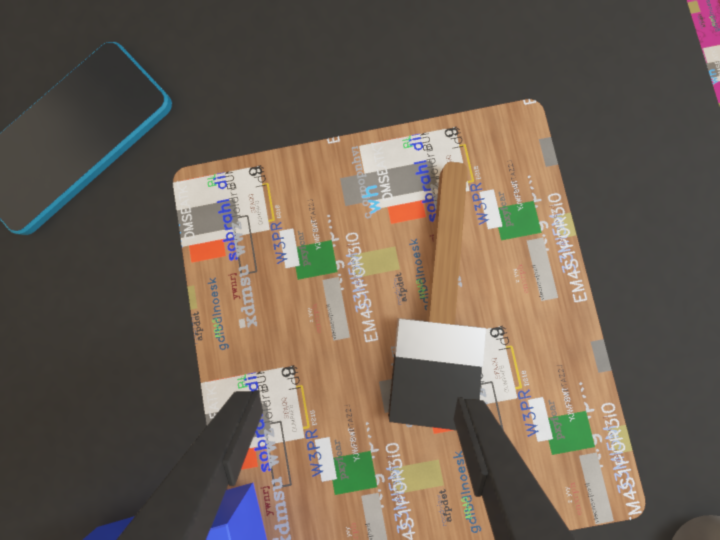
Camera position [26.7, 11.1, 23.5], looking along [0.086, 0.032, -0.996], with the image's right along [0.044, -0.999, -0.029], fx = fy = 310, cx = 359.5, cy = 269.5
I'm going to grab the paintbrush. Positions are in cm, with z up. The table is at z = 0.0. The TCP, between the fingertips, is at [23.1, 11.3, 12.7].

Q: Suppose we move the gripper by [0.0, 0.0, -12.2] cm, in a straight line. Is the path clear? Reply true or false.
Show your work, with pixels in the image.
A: Path of the gripper's tip: [357, 404] to [363, 346]
Height above the table: 12.7 cm to 0.5 cm
After 11.2 cm, a finger hits the paintbrush at [410, 355].
Answer: false

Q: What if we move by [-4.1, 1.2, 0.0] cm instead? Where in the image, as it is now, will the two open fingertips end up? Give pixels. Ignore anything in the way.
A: [218, 527] and [416, 537]

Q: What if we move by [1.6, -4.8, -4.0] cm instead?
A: [395, 342] and [536, 347]

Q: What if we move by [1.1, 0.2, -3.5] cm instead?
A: [286, 349] and [430, 353]

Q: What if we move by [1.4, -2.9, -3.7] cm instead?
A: [354, 346] and [498, 350]
